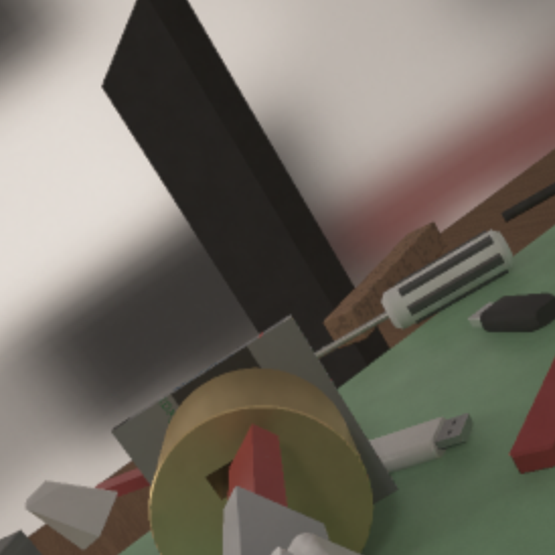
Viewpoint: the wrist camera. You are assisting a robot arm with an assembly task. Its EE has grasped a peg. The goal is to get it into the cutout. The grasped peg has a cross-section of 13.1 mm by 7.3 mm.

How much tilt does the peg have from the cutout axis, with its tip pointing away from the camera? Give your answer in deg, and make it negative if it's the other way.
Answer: -0.3
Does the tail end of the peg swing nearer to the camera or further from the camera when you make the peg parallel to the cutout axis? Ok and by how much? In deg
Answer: nearer, 0.3 degrees
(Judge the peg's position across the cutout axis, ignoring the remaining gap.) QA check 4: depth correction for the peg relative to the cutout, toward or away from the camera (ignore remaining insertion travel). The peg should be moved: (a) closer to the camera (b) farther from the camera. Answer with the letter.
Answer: b
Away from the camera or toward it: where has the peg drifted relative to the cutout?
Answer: Toward it
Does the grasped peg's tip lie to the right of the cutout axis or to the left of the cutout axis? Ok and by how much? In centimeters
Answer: right, 0.5 cm
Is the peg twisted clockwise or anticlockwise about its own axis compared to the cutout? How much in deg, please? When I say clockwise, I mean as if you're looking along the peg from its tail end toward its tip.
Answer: anticlockwise, 31.5 degrees
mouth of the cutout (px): (234, 475)
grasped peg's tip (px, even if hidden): (253, 450)
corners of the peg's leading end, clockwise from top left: (253, 427), (273, 436), (253, 473), (234, 465)
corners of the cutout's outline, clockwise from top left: (204, 477), (248, 450), (264, 474), (221, 500)
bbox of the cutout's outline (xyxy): [204, 450, 264, 500]
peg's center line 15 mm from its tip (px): (254, 472)
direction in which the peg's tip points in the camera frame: [-0.01, -0.36, 0.93]
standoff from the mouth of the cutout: 0.7 cm
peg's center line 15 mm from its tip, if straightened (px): (255, 471)
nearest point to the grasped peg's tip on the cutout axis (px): (234, 486)
